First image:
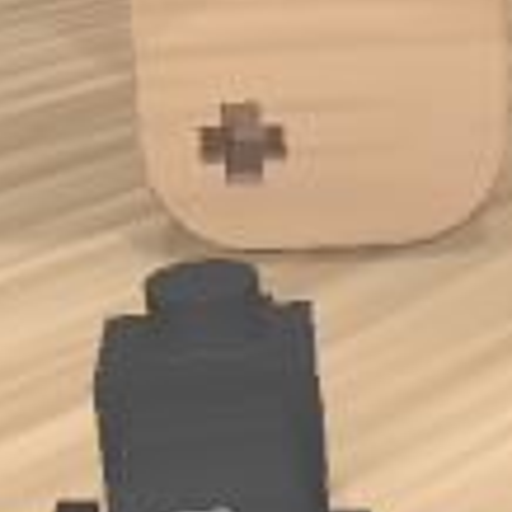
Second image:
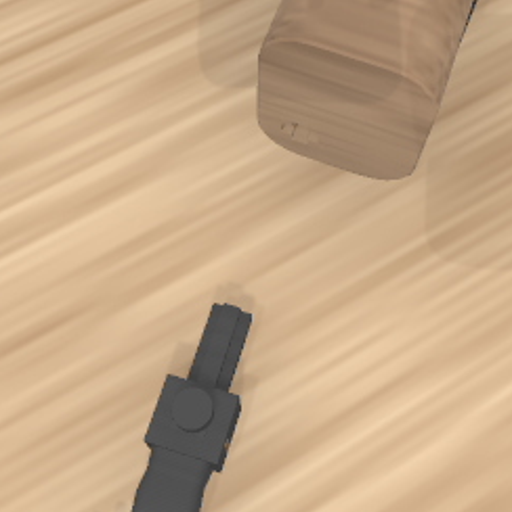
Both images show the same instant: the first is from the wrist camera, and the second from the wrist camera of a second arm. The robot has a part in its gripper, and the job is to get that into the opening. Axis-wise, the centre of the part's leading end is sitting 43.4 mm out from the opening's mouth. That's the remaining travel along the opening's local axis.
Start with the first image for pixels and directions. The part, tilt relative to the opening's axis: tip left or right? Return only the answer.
Left
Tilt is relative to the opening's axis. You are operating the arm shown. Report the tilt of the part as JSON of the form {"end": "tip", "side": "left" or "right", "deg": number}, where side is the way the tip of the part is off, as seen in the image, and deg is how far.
{"end": "tip", "side": "left", "deg": 2}
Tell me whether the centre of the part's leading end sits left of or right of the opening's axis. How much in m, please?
Right, 0.0007 m
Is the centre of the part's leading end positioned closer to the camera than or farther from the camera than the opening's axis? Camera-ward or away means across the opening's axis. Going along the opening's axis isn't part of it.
Farther
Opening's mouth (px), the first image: [242, 144]
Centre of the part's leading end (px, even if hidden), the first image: [221, 318]
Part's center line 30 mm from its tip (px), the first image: [215, 470]
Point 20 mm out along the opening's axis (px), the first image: [232, 200]
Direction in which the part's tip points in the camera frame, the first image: [-0.01, -0.37, 0.93]
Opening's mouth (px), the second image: [300, 133]
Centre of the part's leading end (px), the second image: [233, 310]
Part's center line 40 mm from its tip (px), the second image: [167, 503]
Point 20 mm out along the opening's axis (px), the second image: [270, 209]
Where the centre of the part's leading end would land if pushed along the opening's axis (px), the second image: [299, 139]
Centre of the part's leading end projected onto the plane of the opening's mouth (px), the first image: [244, 172]
